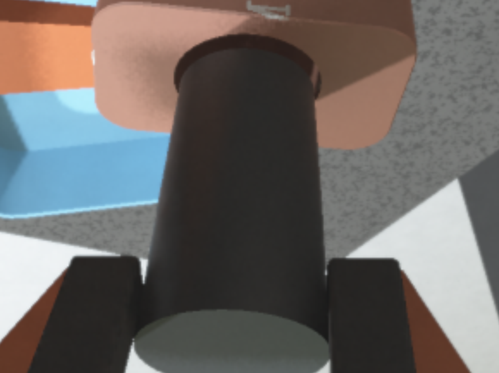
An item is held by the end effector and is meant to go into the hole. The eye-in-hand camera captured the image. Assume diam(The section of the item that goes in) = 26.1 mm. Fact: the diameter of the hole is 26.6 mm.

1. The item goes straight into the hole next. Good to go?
Yes. It's lined up and straight, so guide it straight in.
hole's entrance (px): (247, 82)
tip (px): (246, 92)
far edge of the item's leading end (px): (244, 131)
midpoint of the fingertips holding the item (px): (234, 277)
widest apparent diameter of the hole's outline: 148 px
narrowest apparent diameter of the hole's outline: 92 px
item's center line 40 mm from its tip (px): (234, 311)
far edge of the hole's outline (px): (244, 126)
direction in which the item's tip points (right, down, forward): [0.03, -0.72, 0.69]
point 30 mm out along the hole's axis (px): (238, 235)
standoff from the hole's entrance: 2 mm
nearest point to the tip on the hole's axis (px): (246, 92)
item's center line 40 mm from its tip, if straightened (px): (234, 311)
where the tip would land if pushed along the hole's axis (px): (247, 82)
